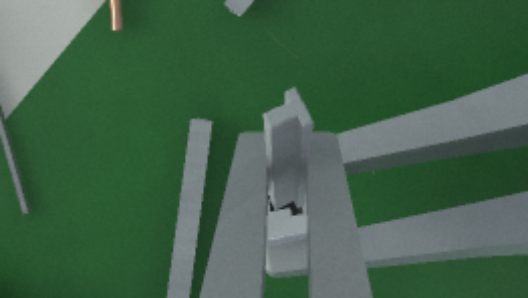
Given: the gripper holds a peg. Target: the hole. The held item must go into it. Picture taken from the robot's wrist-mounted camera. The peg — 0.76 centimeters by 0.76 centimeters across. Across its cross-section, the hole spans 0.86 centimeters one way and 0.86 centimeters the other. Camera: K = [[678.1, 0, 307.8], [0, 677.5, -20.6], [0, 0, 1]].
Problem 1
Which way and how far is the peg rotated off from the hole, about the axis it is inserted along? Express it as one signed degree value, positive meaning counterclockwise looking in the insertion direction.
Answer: +16°
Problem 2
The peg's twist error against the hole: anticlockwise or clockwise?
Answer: The twist error is anticlockwise.
